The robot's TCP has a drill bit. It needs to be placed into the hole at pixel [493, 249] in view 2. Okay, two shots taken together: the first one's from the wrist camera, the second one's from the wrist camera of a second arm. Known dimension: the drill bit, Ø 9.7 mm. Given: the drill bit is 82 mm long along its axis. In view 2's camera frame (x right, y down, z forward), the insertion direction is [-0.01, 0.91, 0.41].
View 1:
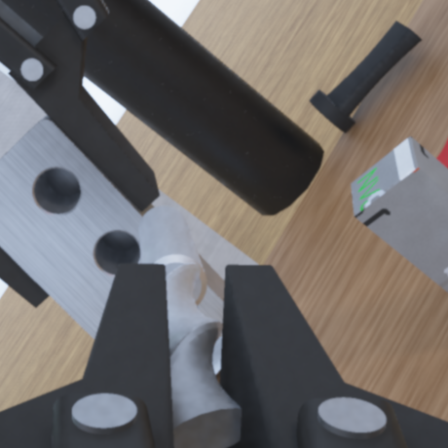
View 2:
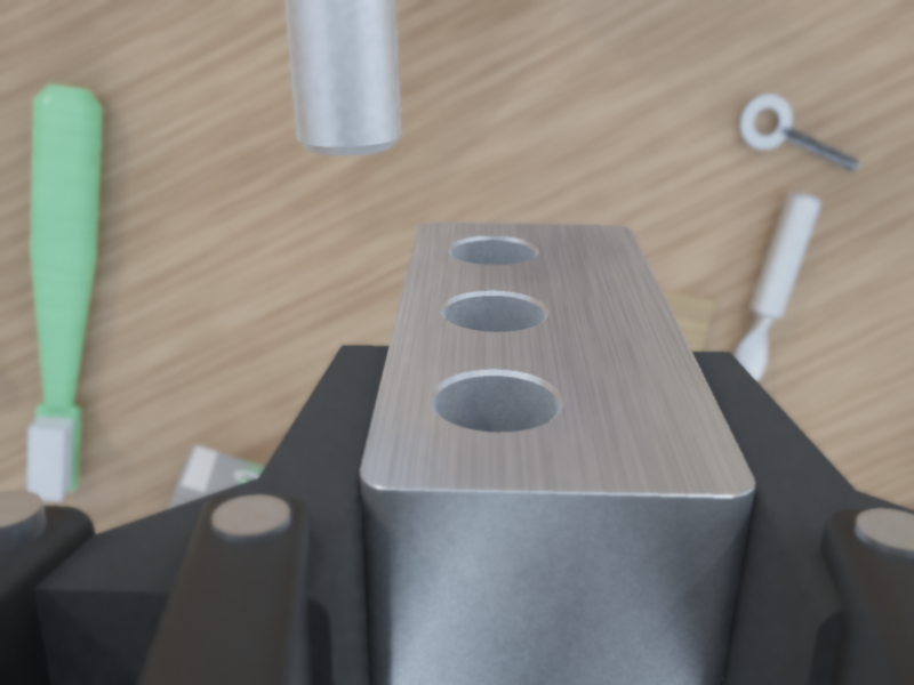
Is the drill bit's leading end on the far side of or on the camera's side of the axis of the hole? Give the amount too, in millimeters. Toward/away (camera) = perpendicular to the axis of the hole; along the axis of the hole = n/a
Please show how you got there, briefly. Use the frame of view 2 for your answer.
View 2: leading end at (350, 147), hole at (493, 249)
View 1: leading end at (163, 228), hole at (175, 313)
Let g be the gap along the axis, d the offset away from view 2's camera, and s the offset to the right in view 2
s ≈ -15.0 mm
In view 2 it looks 9.3 mm out along the axis: 0.95 g + 0.32 d + 0.02 s = 9.3
In view 1 it looks -0.9 mm across the axis (right is positive): 0.65 d - 0.76 s = -0.9
Solving: g = 16.5 mm, d = -18.9 mm
Answer: camera's side, 18.9 mm
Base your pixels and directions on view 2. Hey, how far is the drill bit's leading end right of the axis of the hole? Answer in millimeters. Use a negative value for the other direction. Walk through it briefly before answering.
Leading end at (350, 147), hole at (493, 249)
Gap along the axis ≈ 16.6 mm
Pushed straight in, it lands at (357, 310)
Its miss has a component of 135.2 px left
Scale that way ≈ 8.99 px/mm
Offset = 135.2 / 8.99 = 15.0 mm
Answer: -15.0
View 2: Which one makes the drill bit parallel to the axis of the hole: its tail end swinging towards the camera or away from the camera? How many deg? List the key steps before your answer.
If it were straight, the drill bit would be seen about 78° from end-on
It's seen about 79° from end-on
Its tail end leans 79 - 78 = 1° away from the camera, so its leading end points towards the camera
Answer: towards, 1°
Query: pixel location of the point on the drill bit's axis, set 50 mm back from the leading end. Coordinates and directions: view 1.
(182, 316)
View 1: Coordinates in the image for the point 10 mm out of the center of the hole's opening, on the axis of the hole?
(177, 329)
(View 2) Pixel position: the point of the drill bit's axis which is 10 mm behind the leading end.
(342, 35)
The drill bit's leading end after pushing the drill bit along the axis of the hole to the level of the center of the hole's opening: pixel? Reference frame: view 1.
(161, 210)
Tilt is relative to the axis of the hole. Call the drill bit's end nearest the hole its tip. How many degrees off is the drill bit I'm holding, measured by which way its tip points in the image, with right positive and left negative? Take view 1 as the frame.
-2°
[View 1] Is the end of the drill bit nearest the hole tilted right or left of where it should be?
left
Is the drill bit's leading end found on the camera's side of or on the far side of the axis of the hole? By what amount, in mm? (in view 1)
camera's side, 24.2 mm
